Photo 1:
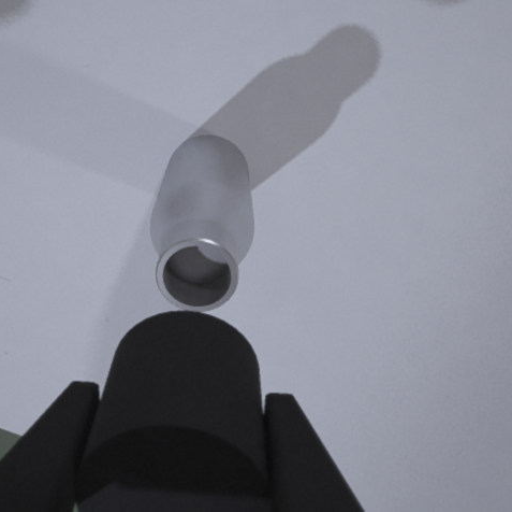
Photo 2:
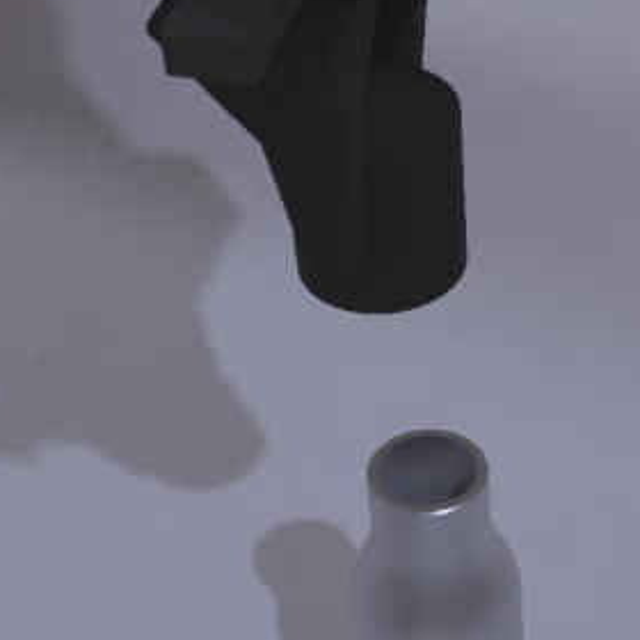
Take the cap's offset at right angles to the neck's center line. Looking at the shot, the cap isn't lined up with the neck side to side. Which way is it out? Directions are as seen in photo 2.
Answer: Left
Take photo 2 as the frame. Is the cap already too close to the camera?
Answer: No
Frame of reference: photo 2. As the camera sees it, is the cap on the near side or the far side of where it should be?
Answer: the far side
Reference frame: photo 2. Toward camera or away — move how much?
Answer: 1.5 mm toward the camera.
